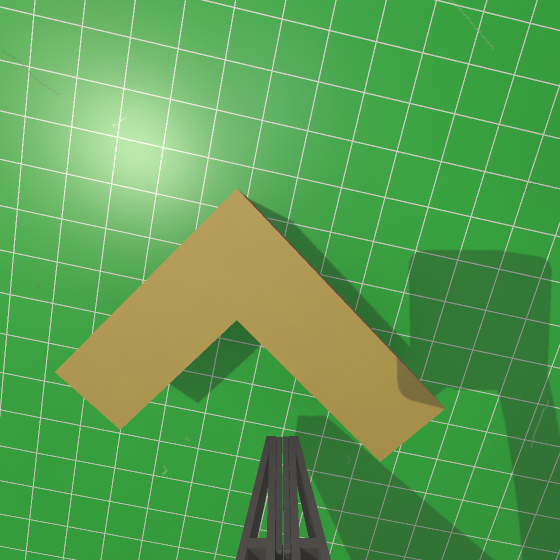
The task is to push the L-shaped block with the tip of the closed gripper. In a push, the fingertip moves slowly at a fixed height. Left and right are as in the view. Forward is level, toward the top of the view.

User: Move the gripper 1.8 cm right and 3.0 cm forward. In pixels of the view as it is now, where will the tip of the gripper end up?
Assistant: (345, 354)

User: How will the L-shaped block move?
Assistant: It slides, and turns counterclockwise by about 20° (seen from above).
